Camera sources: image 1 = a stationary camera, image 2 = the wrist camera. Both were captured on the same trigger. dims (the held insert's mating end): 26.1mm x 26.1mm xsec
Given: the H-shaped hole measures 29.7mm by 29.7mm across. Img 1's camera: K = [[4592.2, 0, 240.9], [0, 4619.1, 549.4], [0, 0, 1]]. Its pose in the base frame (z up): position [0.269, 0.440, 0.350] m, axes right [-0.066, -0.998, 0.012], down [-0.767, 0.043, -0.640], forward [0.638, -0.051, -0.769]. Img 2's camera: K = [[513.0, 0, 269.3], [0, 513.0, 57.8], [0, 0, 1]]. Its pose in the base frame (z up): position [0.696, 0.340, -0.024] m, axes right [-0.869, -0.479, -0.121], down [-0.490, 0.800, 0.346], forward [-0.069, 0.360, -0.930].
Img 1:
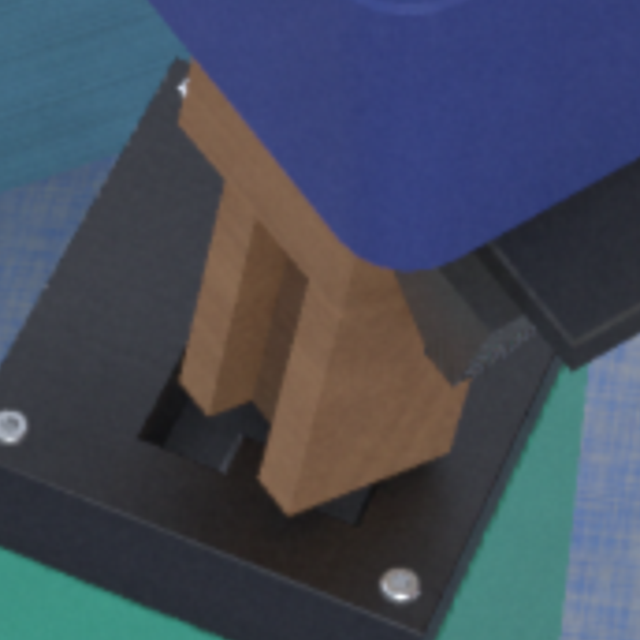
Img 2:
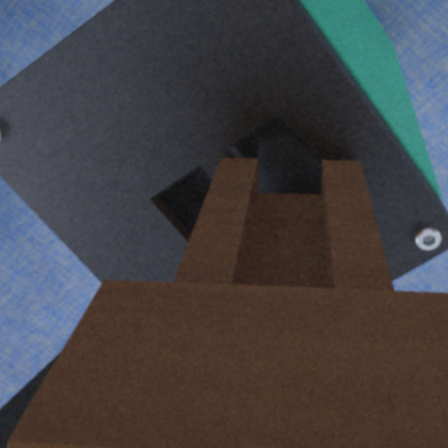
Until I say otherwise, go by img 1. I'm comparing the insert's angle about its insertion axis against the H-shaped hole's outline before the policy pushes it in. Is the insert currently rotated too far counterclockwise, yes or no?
No.
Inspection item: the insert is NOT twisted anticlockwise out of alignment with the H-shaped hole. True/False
True
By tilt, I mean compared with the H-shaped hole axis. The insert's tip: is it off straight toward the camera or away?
Toward, by 5°.
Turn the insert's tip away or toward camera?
away
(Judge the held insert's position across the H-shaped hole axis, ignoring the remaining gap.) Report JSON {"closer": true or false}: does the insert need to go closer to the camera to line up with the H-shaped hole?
{"closer": false}
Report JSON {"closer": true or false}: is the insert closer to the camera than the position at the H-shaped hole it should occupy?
{"closer": true}
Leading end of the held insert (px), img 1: [313, 419]
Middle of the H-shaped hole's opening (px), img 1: [290, 398]
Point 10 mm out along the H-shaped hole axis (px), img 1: [301, 351]
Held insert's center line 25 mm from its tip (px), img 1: [347, 288]
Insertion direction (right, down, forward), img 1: [-0.14, 0.60, 0.79]
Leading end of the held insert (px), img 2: [289, 220]
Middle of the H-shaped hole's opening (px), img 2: [262, 215]
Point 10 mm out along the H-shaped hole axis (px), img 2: [260, 247]
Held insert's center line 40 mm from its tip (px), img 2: [281, 395]
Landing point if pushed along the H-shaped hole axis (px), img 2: [289, 216]
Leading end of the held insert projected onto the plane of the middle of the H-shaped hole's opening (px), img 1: [311, 427]
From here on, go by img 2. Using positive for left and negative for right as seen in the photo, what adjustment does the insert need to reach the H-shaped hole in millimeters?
+5.4 mm
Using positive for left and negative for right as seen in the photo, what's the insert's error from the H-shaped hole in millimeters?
-5.4 mm
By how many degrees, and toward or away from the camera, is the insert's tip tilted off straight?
4 degrees, away from the camera.
